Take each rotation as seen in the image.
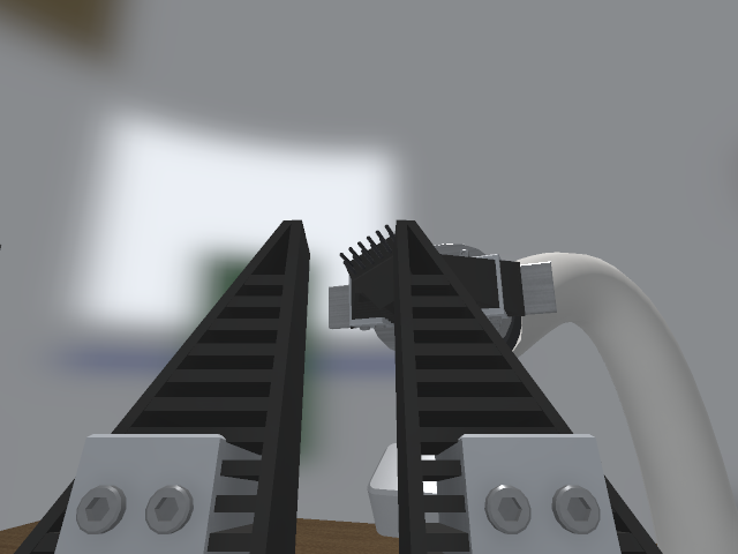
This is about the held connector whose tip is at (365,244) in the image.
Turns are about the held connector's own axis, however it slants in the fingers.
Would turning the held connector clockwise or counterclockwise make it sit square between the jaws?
Clockwise
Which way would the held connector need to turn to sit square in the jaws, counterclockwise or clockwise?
Clockwise
